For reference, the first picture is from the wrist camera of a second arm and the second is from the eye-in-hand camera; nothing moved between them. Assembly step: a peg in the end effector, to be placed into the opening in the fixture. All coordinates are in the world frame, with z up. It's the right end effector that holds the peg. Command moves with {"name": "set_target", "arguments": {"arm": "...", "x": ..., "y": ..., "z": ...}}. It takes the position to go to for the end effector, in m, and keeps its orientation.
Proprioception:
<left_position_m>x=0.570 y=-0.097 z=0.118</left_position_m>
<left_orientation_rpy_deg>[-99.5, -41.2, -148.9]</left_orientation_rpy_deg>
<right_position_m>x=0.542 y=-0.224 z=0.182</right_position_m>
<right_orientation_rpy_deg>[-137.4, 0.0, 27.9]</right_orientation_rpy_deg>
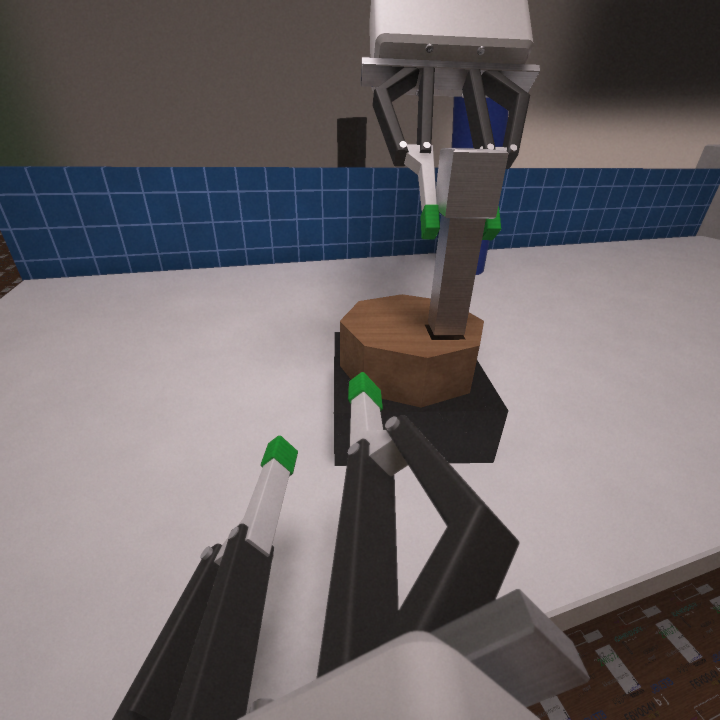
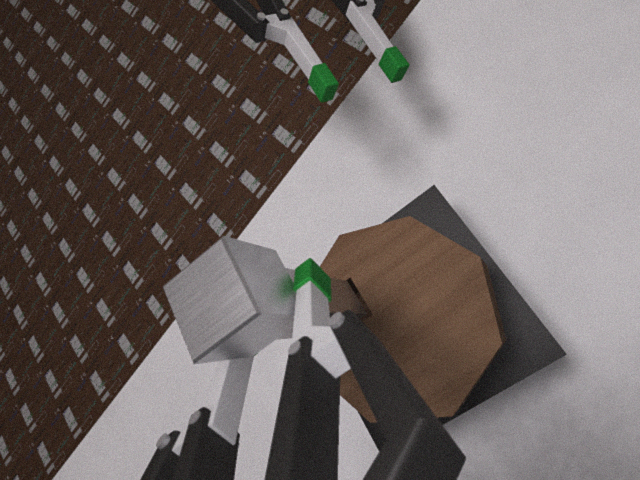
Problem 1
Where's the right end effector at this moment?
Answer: x=0.542 y=-0.224 z=0.182
